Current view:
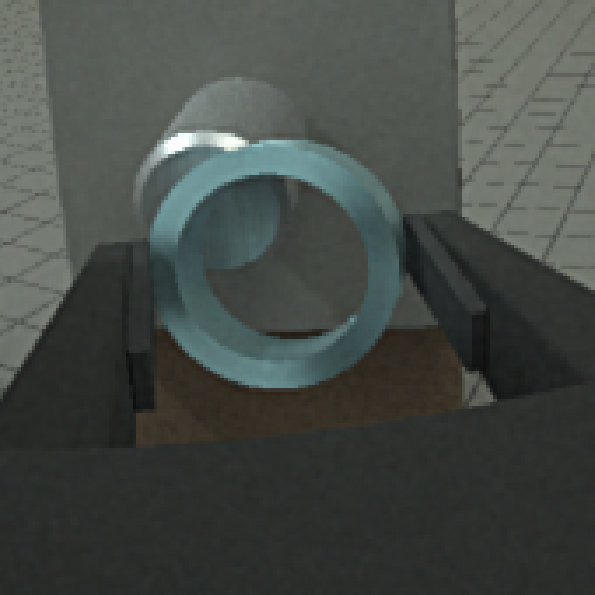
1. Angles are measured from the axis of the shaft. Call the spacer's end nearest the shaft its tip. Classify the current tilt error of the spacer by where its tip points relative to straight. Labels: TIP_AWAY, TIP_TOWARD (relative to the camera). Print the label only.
TIP_AWAY
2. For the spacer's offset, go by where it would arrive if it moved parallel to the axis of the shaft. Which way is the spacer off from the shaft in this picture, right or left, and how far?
Right, 13.4 mm
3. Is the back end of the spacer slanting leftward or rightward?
It slants leftward.
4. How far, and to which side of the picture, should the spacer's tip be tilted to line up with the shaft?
11° to the left
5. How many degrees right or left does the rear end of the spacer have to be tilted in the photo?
11° right.
